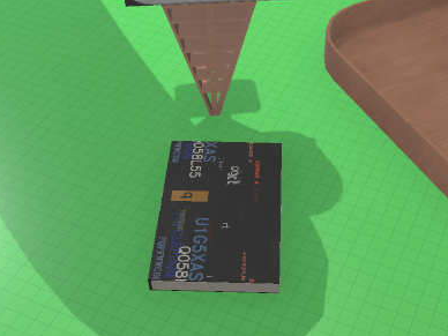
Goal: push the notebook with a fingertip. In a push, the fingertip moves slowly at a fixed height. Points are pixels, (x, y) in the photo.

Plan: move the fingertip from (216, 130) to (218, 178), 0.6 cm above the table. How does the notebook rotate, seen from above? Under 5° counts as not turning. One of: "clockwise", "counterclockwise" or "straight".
straight
